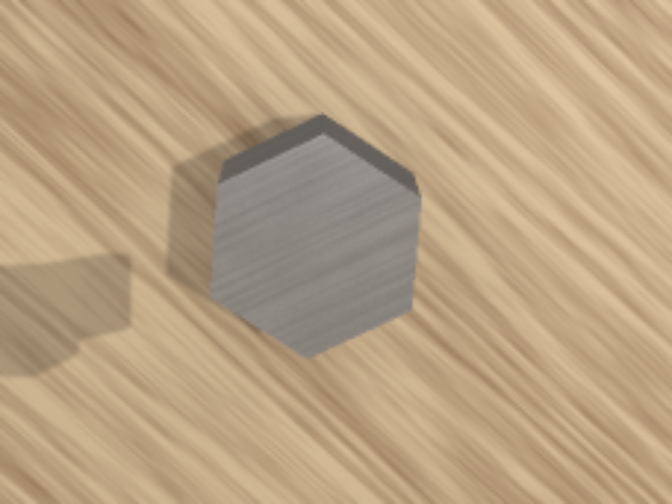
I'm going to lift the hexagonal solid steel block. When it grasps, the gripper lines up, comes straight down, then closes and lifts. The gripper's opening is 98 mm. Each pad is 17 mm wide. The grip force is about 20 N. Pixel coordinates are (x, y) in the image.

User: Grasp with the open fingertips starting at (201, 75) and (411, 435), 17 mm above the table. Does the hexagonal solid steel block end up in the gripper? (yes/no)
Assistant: yes
